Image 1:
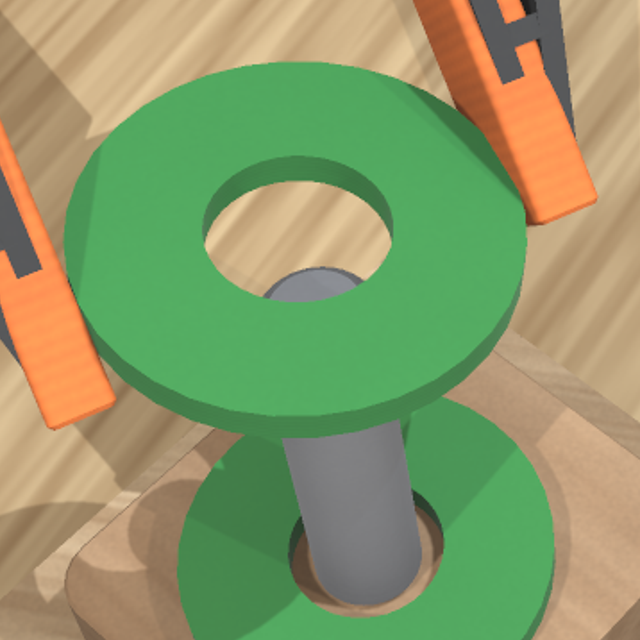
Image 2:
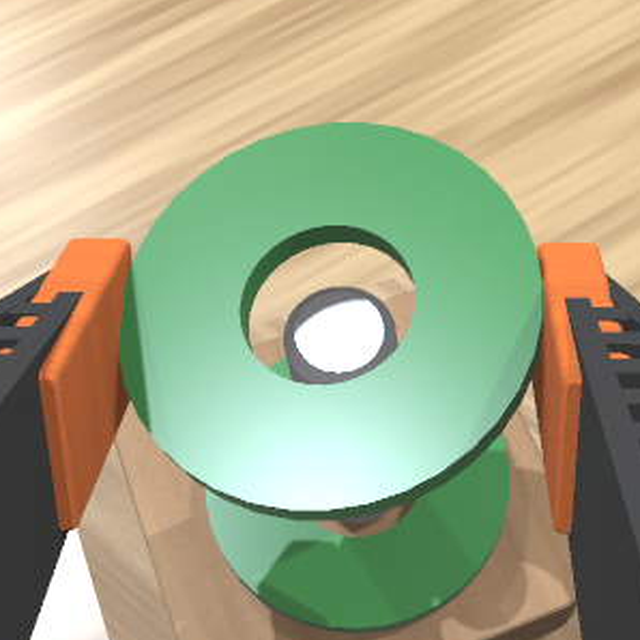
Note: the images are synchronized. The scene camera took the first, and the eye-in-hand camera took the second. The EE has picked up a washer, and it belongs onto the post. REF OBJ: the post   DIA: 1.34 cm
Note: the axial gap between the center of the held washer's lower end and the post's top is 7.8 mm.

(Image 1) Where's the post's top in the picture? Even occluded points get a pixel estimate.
(315, 310)
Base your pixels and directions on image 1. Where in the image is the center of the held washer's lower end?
(298, 251)
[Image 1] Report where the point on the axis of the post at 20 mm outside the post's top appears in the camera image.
(290, 195)
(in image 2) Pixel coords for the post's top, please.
(339, 331)
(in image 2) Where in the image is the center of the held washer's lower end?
(334, 318)
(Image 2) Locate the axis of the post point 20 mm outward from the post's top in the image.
(328, 248)
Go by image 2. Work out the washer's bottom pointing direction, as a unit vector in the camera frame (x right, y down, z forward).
[0.11, 0.43, 0.90]
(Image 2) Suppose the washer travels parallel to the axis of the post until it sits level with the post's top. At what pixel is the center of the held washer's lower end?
(338, 348)
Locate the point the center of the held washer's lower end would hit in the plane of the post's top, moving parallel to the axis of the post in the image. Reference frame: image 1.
(308, 295)
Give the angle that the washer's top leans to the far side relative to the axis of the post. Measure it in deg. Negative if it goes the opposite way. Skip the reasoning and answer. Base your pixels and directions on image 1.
2
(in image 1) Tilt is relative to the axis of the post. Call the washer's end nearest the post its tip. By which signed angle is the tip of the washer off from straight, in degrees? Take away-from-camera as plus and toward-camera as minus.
-2°
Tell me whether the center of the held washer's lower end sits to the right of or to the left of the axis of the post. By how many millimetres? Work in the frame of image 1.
Left, 0.4 mm
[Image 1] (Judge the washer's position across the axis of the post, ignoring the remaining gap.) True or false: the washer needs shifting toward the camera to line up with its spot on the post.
True
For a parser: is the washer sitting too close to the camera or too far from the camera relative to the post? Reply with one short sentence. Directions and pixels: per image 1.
It is too far from the camera.
